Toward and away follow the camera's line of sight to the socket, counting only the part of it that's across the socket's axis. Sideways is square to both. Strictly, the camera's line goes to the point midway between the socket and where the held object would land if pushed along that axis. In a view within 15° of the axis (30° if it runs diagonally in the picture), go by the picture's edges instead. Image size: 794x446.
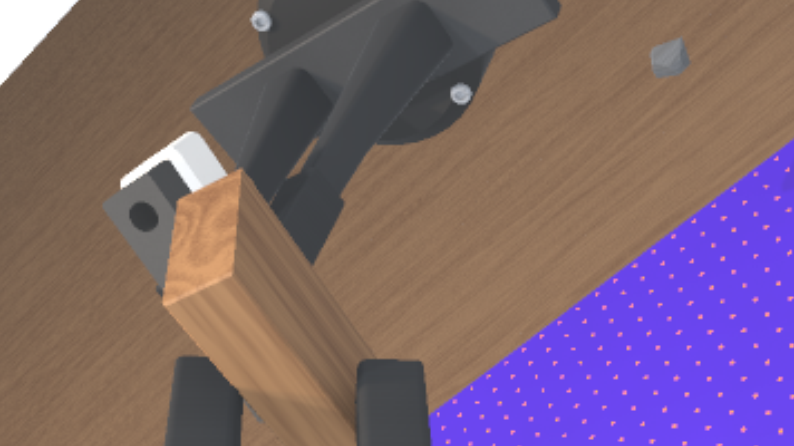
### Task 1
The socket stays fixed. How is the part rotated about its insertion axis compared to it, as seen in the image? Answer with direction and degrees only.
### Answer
clockwise 8 degrees

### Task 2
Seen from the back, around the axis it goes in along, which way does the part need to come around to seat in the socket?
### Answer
Counterclockwise

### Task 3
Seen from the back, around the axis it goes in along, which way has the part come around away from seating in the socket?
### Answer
Clockwise

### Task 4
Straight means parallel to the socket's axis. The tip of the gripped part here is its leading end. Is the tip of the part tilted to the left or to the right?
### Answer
The tip is tilted to the left.

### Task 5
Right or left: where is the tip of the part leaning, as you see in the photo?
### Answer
left

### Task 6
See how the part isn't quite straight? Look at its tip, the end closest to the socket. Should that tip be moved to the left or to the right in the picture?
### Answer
Right

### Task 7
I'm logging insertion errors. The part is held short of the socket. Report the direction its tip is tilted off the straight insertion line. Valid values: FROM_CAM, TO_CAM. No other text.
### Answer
TO_CAM

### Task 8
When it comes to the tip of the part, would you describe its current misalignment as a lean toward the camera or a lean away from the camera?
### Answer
Toward

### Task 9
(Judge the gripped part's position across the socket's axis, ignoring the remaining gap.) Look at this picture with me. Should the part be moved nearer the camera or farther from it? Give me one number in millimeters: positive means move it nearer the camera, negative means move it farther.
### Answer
-26.0 mm

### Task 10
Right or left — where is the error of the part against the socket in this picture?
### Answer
Right

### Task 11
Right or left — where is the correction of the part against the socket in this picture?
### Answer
Left

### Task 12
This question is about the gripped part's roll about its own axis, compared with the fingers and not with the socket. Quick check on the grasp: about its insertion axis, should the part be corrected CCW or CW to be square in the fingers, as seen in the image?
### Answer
CW
